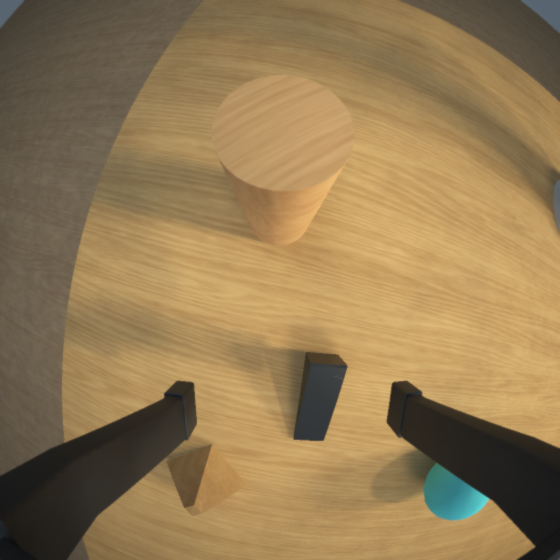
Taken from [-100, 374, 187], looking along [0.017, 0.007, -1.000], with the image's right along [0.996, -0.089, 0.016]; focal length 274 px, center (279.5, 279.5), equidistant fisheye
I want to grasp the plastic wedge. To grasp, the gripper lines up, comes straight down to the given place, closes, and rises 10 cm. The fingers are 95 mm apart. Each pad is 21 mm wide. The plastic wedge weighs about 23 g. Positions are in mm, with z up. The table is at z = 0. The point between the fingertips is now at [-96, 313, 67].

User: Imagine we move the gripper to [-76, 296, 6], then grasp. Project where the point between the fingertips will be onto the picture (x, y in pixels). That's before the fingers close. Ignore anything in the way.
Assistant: [318, 389]

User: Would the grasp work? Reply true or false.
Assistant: true

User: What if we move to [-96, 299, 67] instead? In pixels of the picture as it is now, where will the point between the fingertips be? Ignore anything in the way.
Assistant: [298, 432]

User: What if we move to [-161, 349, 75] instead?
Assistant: [145, 348]

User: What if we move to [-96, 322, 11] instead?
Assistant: [287, 358]
